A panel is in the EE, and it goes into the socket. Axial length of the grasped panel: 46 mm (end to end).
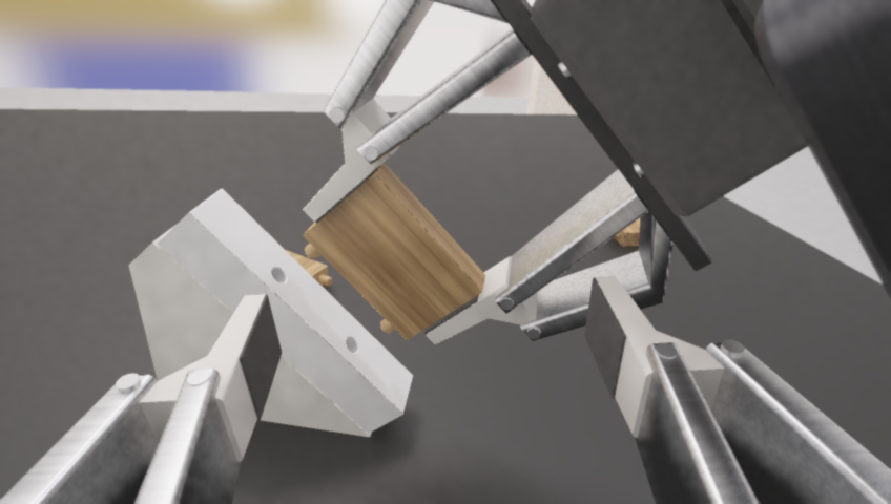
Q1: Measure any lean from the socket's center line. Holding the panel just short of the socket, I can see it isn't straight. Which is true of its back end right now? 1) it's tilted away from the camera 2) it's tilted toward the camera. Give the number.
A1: 2
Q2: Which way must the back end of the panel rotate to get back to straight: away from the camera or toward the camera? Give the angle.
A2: Away from the camera, 3°
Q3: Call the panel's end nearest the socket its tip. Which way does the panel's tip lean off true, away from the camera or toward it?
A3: Away
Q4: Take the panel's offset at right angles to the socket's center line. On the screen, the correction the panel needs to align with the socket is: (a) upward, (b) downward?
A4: (a) upward
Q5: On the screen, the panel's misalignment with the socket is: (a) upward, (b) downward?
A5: (b) downward
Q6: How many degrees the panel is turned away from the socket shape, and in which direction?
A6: 2° clockwise
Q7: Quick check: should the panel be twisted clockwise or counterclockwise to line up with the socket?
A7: counterclockwise
